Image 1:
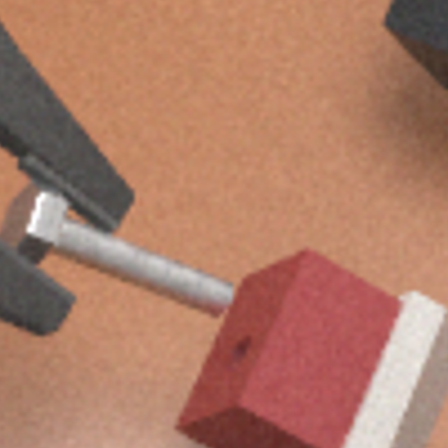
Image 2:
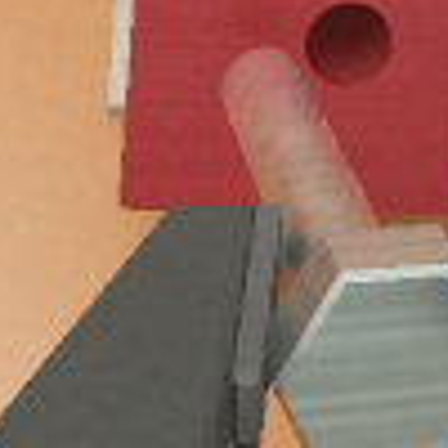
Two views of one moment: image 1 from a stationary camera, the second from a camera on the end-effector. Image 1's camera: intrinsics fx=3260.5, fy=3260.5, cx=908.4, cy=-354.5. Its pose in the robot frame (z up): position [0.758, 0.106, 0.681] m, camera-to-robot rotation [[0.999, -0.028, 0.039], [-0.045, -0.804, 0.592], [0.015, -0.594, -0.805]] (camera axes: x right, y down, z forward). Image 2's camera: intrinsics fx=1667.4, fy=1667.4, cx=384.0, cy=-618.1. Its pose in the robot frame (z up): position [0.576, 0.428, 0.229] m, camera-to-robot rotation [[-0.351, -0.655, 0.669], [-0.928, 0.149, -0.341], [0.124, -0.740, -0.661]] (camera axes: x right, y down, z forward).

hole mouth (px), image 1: (237, 354)
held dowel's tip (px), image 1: (223, 299)
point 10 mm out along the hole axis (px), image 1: (195, 331)
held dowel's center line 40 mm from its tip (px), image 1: (48, 230)
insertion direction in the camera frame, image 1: [0.77, 0.54, 0.35]
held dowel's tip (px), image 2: (261, 87)
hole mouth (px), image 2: (348, 44)
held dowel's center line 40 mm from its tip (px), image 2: (370, 324)
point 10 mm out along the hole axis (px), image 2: (356, 97)
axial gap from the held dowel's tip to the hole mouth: 7 mm
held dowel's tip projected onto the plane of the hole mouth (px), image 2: (260, 49)
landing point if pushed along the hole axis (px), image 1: (253, 316)

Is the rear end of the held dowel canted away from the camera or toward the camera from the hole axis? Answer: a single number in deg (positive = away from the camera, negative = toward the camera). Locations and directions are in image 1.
-9

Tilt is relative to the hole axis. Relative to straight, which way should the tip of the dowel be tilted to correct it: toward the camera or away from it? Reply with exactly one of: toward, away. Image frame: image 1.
toward

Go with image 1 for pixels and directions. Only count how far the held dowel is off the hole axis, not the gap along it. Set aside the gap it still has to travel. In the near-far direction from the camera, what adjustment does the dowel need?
Move it nearer the camera.

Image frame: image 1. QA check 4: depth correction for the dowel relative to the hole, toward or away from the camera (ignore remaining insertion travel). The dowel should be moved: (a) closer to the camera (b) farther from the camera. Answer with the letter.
a

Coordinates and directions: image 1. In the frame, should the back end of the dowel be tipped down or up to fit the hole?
up
